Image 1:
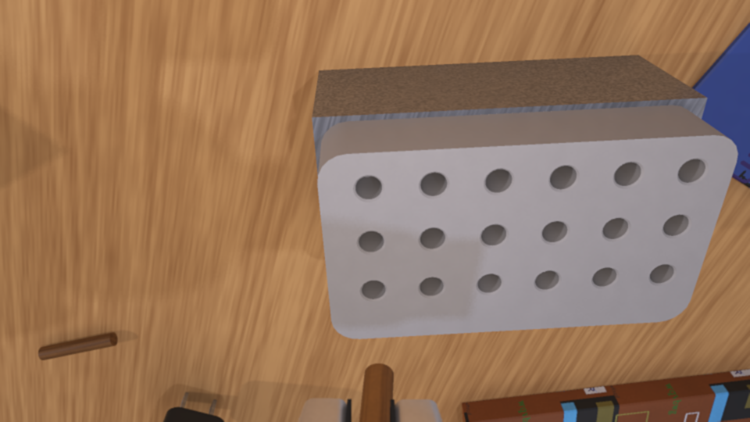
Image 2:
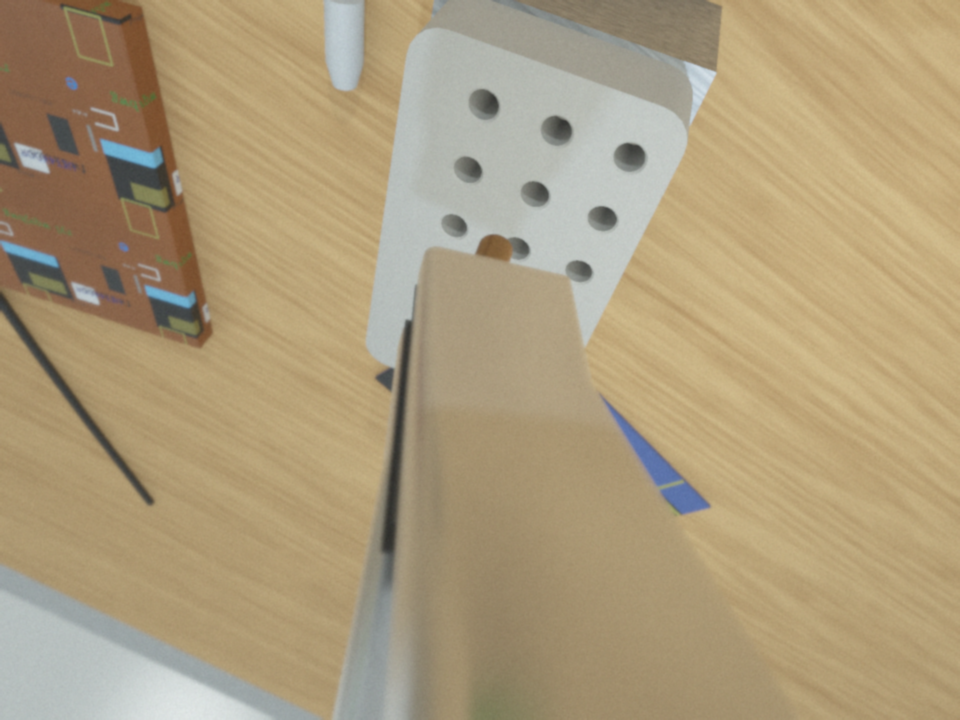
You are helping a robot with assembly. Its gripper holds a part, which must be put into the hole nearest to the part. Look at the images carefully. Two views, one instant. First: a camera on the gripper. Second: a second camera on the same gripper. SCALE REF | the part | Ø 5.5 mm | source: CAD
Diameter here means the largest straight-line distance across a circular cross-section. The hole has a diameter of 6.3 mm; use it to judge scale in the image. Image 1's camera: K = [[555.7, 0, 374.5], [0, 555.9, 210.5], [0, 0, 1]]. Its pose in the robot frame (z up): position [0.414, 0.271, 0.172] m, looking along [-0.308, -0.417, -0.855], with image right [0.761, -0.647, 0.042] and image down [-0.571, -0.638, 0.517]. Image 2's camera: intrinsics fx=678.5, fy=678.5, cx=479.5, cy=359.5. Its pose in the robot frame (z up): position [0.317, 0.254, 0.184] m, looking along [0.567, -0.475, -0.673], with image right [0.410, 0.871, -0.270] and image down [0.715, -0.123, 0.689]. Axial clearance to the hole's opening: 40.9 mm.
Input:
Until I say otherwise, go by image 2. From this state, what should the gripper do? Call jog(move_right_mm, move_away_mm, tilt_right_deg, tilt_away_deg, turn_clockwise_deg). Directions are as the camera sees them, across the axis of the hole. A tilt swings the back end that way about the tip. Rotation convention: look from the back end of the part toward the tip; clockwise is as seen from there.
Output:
jog(1.6, 0.0, -3, 6, 0)
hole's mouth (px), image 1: (371, 242)
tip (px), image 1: (379, 374)
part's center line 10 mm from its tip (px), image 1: (375, 417)
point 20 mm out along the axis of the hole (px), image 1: (374, 295)
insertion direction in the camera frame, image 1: [-0.04, -0.52, 0.85]
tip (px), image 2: (495, 249)
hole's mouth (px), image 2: (555, 132)
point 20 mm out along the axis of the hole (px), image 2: (533, 184)
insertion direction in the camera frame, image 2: [0.27, -0.69, 0.67]
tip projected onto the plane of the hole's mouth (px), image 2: (548, 128)
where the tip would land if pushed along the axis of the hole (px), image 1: (371, 248)

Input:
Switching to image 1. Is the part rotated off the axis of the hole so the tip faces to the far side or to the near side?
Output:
far side

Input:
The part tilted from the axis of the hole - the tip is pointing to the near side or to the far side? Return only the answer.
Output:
far side
